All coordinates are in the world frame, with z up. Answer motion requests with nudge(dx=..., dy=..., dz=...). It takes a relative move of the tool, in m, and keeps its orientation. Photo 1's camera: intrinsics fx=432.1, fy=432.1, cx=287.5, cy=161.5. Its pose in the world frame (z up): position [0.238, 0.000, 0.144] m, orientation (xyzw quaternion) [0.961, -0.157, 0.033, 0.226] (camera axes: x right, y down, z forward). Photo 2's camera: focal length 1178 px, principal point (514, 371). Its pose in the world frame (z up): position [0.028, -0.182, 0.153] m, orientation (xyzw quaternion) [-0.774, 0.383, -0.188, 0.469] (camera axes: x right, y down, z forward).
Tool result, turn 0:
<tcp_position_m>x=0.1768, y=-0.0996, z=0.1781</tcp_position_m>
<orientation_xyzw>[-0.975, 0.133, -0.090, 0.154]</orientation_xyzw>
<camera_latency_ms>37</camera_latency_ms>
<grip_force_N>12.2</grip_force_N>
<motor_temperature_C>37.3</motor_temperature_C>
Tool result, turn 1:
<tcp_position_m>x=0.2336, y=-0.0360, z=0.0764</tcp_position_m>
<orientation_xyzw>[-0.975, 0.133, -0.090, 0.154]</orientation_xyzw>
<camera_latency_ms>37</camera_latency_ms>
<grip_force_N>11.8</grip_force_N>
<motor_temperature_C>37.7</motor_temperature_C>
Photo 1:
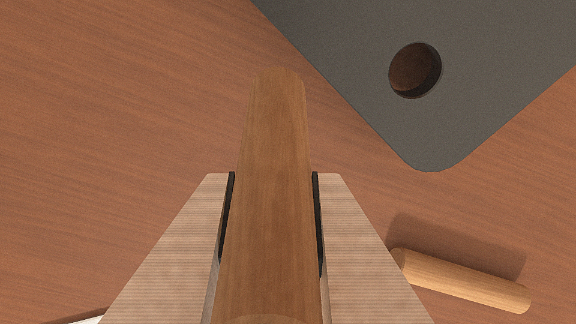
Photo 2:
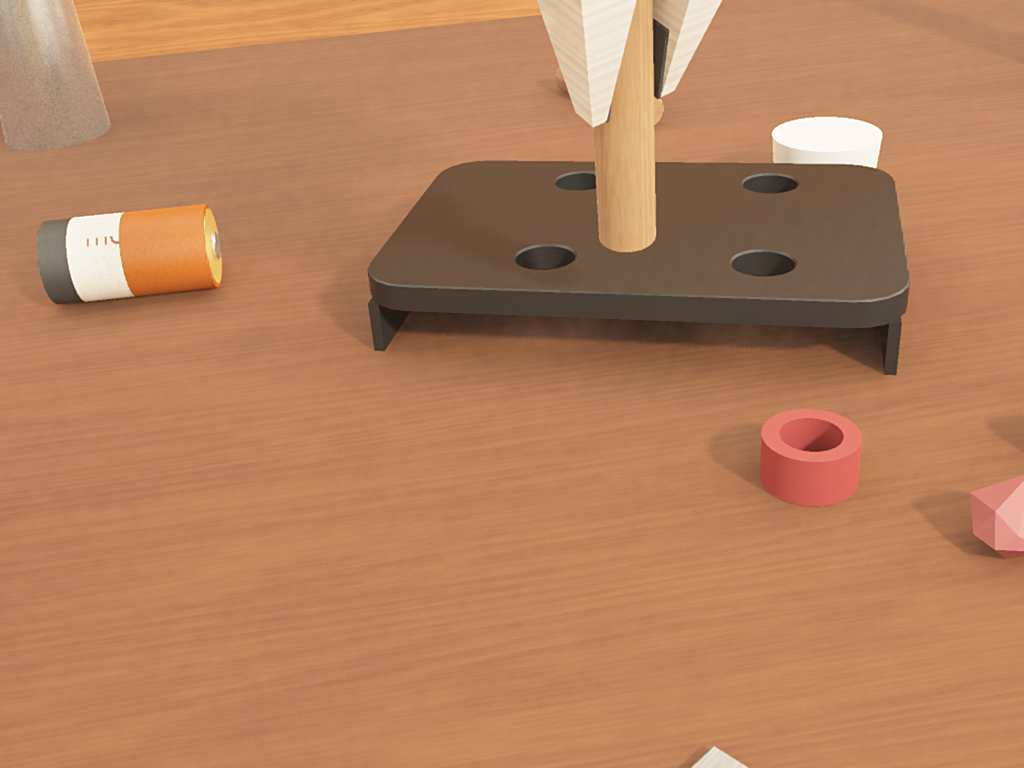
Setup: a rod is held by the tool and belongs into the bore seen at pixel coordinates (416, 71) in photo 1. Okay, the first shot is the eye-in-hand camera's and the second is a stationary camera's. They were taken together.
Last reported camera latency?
37 ms
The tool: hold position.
nudge(dx=0.0000, dy=0.0000, dz=0.0000)
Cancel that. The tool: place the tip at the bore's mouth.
nudge(dx=0.0417, dy=-0.0136, dz=-0.0194)
